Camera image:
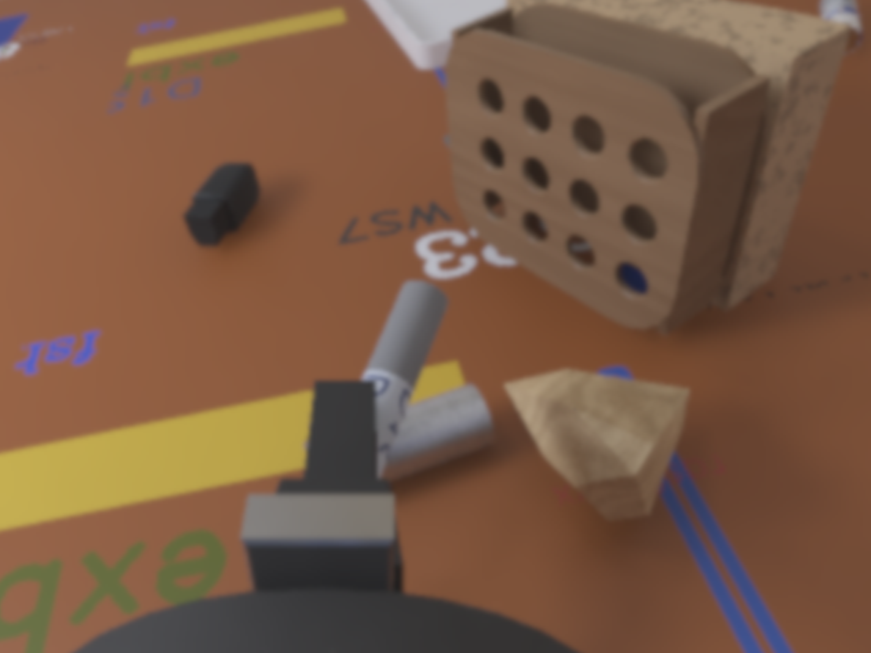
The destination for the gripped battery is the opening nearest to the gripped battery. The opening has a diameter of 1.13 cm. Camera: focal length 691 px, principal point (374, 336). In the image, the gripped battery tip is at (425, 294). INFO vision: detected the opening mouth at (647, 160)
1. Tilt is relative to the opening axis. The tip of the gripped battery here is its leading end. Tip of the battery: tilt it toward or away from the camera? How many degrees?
Toward, 12°
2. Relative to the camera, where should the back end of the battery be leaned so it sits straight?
Away from the camera
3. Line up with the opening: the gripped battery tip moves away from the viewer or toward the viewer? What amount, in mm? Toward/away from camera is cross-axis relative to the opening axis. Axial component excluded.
0 mm
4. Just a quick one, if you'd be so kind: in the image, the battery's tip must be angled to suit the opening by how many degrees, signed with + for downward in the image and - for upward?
+31°
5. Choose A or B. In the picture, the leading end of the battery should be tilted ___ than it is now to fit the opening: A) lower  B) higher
A
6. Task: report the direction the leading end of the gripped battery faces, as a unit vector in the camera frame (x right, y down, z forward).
[0.36, -0.82, 0.45]
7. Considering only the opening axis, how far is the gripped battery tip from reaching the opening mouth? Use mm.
71 mm
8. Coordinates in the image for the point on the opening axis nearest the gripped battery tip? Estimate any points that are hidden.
(423, 290)
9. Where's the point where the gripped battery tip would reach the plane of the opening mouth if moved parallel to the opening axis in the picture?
(649, 163)
